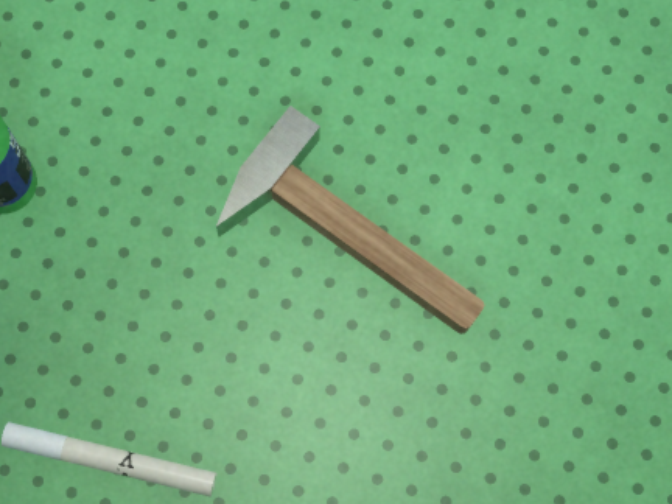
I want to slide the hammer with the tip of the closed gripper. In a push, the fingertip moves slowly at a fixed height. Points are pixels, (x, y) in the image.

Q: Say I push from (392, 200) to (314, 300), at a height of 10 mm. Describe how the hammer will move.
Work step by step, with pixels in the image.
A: In the image, it goes mostly down.
The center of mass is at (280, 174).
The push's line passes right of the center of mass.
Pushing down, right of the center of mass, turns it clockwise.
Answer: It slides, and turns clockwise by about 40° (seen from above).
